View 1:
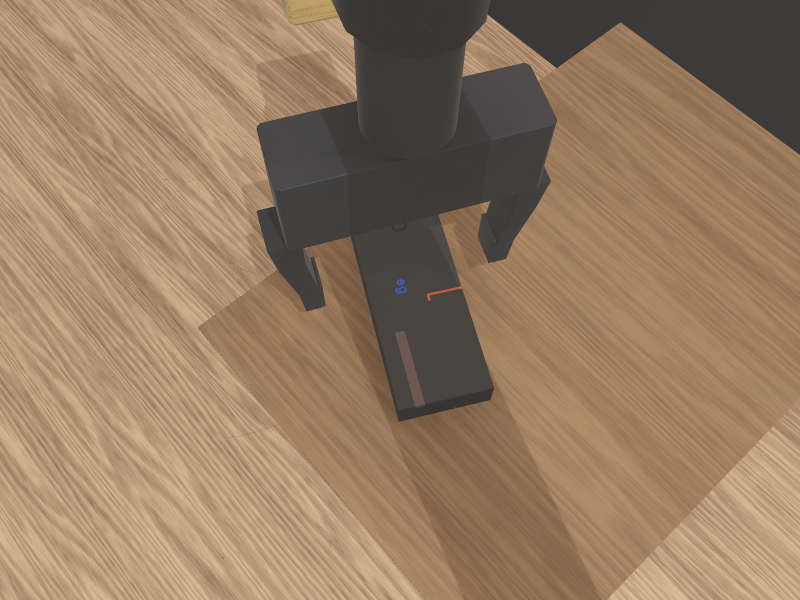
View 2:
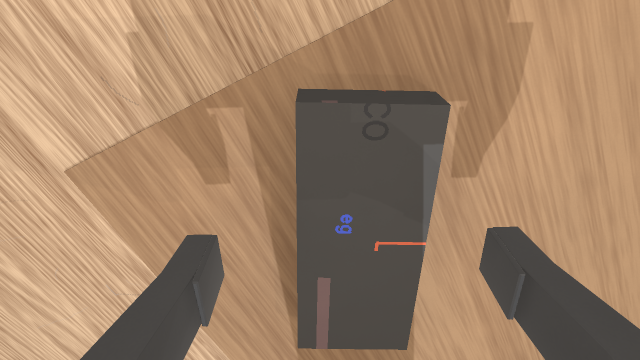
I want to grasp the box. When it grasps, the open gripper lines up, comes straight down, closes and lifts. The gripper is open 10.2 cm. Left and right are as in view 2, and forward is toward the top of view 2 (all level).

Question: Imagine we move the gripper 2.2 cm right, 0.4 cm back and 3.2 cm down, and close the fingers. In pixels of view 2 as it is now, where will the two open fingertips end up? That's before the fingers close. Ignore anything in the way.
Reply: (285, 219) and (502, 213)

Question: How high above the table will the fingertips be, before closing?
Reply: 0.9 cm

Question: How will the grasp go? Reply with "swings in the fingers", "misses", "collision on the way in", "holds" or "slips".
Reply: holds

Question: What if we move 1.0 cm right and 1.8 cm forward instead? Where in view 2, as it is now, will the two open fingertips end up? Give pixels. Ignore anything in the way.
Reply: (242, 217) and (518, 209)

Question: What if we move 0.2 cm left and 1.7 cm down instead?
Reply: (225, 229) and (462, 223)

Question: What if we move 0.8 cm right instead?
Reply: (241, 255) and (502, 248)
